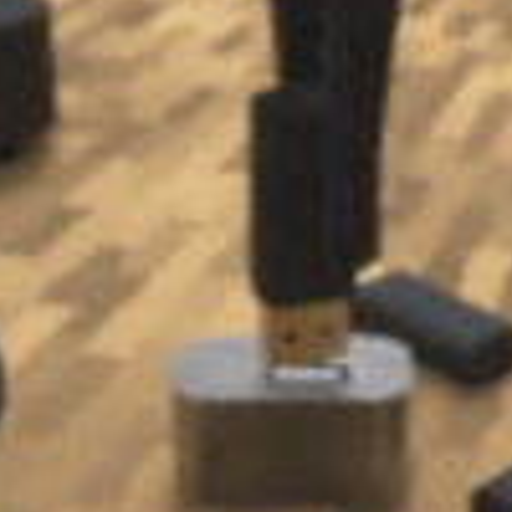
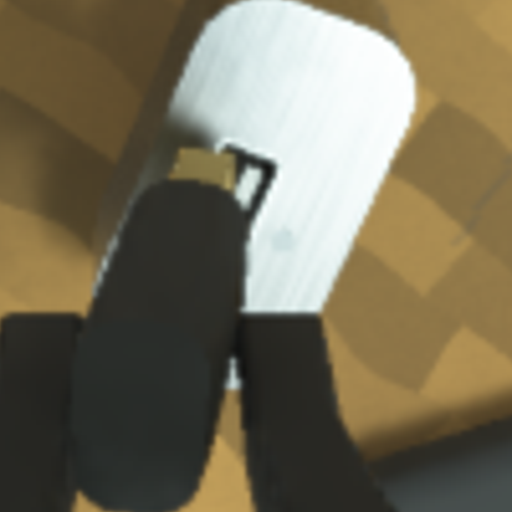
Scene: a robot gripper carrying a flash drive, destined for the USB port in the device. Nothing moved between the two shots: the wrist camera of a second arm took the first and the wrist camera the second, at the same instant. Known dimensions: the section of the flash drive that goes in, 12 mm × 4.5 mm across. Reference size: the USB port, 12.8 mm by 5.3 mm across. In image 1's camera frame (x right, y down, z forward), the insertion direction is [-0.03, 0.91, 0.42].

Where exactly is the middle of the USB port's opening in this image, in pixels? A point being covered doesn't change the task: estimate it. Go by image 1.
(307, 371)
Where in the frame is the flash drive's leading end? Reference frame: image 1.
(303, 357)
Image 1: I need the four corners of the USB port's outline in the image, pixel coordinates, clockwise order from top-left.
(264, 362), (351, 363), (352, 380), (262, 380)
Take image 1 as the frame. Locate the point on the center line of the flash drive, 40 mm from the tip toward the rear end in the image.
(305, 108)
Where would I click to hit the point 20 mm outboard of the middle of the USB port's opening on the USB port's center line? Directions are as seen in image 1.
(307, 246)
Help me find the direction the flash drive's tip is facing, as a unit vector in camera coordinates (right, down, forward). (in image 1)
[-0.05, 0.84, 0.54]
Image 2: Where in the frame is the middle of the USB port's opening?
(223, 217)
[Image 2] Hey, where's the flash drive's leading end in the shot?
(202, 218)
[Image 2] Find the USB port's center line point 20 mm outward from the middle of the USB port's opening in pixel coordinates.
(233, 313)
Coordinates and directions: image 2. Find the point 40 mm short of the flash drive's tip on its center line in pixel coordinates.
(140, 411)
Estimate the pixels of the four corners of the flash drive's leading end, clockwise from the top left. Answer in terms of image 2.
(180, 146), (235, 152), (224, 287), (171, 282)
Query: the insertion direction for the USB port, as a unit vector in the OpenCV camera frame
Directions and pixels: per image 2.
[-0.01, -0.38, 0.92]
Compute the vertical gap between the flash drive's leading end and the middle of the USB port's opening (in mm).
4 mm
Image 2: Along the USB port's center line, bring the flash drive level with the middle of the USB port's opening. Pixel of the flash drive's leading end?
(201, 202)
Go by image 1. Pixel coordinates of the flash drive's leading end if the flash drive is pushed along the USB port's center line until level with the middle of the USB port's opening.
(303, 379)
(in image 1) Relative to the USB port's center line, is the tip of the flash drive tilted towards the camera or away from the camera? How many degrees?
Away, 8°
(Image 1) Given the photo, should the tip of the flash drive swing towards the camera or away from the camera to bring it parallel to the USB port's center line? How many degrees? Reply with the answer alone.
Towards, 8°
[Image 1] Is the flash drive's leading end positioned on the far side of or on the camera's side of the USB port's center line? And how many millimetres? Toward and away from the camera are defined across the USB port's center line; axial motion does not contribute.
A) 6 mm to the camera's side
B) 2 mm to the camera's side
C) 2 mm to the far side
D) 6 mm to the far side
B
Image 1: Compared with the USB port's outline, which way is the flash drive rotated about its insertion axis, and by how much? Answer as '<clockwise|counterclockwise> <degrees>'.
counterclockwise 19
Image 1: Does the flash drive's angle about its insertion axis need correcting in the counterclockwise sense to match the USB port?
No.
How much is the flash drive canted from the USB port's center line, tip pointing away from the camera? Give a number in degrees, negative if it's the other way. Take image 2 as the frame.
3
